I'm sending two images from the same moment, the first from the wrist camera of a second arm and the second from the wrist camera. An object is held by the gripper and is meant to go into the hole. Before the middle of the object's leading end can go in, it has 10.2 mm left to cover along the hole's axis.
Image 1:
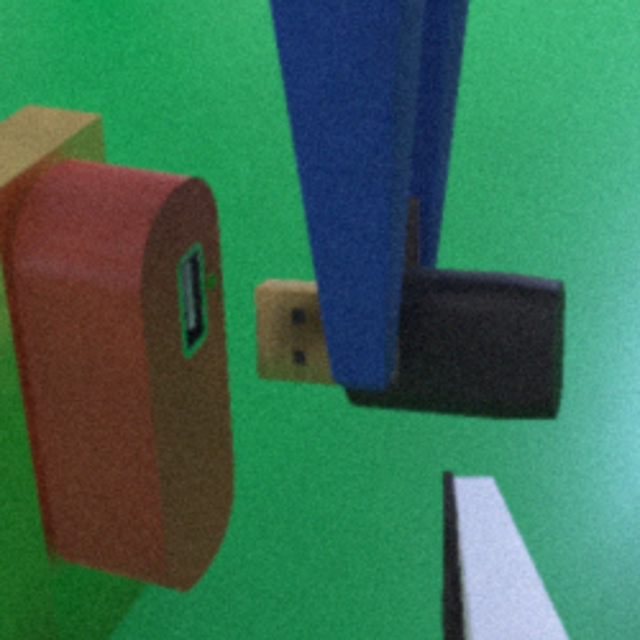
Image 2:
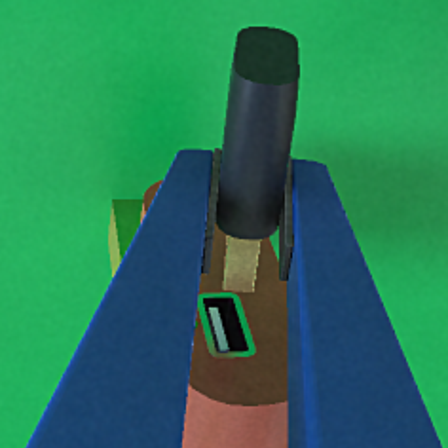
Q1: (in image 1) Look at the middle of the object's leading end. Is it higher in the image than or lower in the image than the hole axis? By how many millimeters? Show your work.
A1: Tip at (262, 328), hole at (192, 300)
Gap along the axis ≈ 10.2 mm
Pushed straight in, it lands at (189, 315)
Its miss has a component of 15.1 px down in the image
Scale that way ≈ 7.79 px/mm
Offset = 15.1 / 7.79 = 1.9 mm
Answer: Lower, 1.9 mm
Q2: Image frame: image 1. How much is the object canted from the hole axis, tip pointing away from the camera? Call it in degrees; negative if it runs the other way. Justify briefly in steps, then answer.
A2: If it were straight, the object would be seen about 69° from end-on
It's seen about 69° from end-on
Its back end leans 69 - 69 = 0°
Answer: 0
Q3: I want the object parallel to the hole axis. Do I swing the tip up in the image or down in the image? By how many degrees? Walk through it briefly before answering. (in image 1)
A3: Tip at (262, 328)
30 mm back along its center line: (499, 346)
If it were straight, that would be at (495, 372)
The difference has a component of 26.6 px up in the image
At about 8.46 px/mm, that's 26.6 / 8.46 = 3.1 mm
Its back end leans asin(3.1 / 30) = 6° that way, so its tip points down in the image
Answer: Up, 6°
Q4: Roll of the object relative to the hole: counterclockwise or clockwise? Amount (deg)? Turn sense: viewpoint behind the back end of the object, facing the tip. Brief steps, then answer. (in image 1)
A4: Across its tip, its midline runs from (260, 282) to (263, 374)
Matched to the hole, that would run from (256, 286) to (267, 369)
So it's rolled about 14° clockwise
Answer: Clockwise, 14°
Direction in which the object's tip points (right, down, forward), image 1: [-0.94, -0.06, 0.33]
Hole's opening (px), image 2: (224, 323)
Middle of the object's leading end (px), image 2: (239, 264)
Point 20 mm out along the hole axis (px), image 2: (243, 217)
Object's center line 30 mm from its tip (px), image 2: (261, 98)
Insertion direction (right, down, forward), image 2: [-0.16, 0.90, 0.40]
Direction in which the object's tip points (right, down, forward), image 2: [-0.12, 0.86, 0.49]
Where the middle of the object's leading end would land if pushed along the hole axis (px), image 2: (230, 316)
